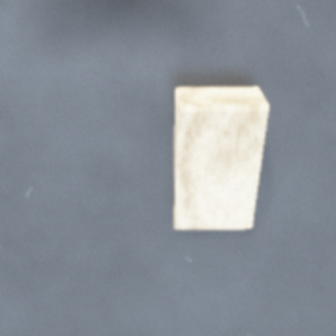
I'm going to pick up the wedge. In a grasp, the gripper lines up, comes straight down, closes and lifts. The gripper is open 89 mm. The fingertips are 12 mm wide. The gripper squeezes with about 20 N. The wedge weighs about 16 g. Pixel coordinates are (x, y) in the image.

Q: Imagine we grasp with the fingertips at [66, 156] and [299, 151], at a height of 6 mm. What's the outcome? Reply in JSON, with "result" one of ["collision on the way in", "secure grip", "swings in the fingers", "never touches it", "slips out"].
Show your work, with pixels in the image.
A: Way in: clear.
The fingers overlap it by 13 mm from their tips.
Width at the pads: 30 mm
Once gripped, the pads press on it head-on.
Weight: about 16 g
Center of mass: [217, 148], 3 mm horizontally from the middle of where it's gripped
The pads can hold that.
Answer: {"result": "secure grip"}
